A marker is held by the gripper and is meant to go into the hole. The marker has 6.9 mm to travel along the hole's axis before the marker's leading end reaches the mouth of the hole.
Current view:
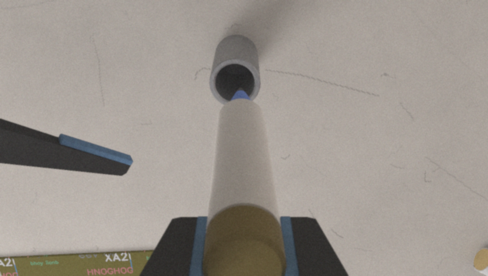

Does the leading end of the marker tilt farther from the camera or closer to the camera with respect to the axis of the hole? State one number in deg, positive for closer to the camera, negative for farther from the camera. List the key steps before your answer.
If it were straight, the marker would be seen about 18° from end-on
It's seen about 17° from end-on
Its back end leans 18 - 17 = 1° closer to the camera, so its leading end points farther from the camera
Answer: -1
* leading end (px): (240, 89)
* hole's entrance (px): (234, 83)
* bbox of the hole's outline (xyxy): [215, 64, 254, 102]
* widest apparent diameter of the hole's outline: 40 px
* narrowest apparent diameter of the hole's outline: 38 px
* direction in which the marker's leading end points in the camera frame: [-0.01, -0.38, 0.93]
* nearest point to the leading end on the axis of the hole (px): (234, 88)
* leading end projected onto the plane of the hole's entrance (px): (240, 84)
